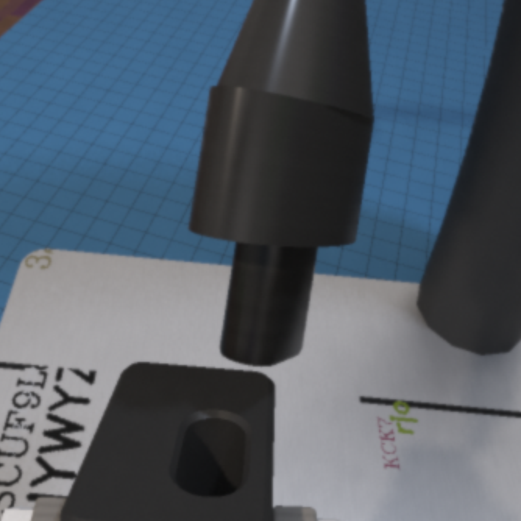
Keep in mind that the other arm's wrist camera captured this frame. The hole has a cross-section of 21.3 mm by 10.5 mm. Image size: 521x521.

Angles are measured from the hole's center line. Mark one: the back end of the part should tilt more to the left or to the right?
left
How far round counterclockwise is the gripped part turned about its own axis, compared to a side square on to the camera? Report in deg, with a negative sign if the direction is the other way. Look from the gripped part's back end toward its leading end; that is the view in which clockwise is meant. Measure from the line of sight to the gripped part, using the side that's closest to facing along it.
-24
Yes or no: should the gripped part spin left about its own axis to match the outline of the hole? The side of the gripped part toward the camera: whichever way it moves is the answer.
no
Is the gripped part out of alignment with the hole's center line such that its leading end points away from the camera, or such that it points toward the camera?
toward
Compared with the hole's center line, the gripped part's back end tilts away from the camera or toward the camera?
away
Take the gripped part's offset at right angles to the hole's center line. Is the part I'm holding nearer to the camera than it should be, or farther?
It's farther than it should be.
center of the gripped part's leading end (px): (261, 352)
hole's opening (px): (212, 449)
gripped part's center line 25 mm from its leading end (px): (282, 214)
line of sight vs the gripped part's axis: 75°
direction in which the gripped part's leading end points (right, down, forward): [-0.15, 0.99, -0.01]
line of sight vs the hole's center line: 56°
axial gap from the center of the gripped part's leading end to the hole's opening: 10 mm
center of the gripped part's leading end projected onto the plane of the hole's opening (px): (259, 405)
